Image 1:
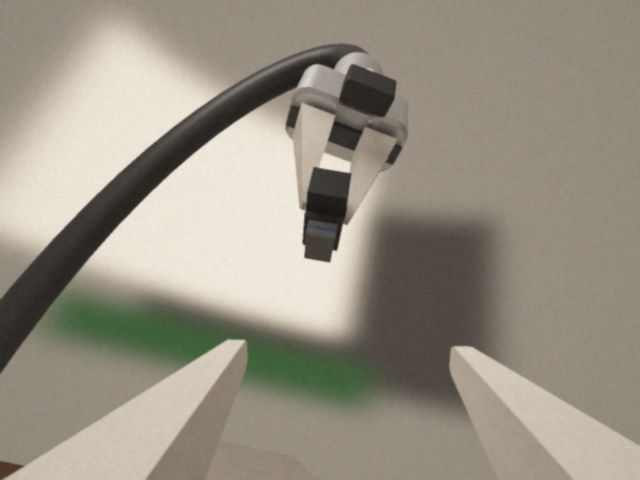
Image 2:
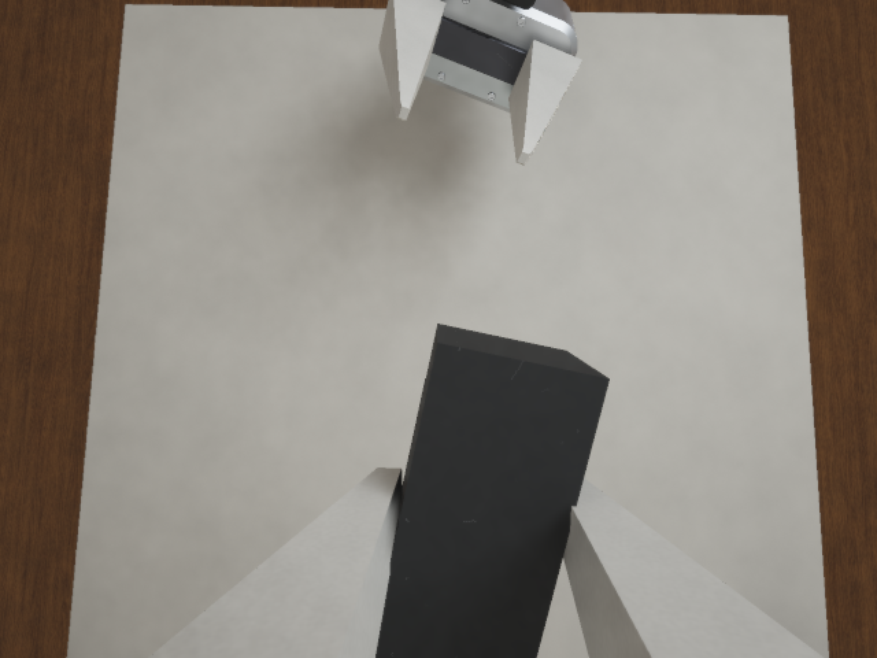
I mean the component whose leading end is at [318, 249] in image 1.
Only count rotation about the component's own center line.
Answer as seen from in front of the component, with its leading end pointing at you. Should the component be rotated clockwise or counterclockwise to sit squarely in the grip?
clockwise

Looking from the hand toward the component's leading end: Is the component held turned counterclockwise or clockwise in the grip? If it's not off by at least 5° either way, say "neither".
clockwise

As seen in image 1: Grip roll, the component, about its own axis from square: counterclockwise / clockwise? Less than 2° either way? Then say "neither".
counterclockwise

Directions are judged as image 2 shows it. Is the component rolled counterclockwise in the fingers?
no
